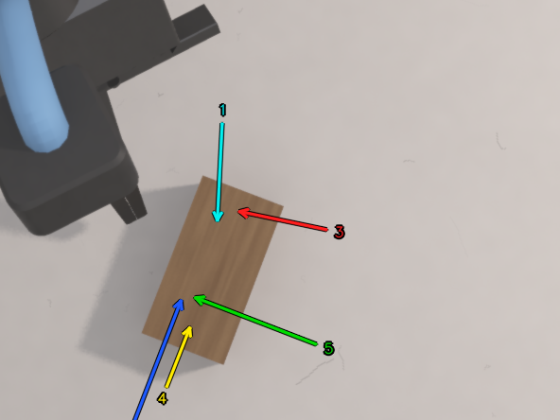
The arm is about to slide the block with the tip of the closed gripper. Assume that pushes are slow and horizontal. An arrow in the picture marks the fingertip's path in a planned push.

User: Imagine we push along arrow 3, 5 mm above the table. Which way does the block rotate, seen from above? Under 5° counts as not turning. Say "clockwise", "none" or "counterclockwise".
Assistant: counterclockwise
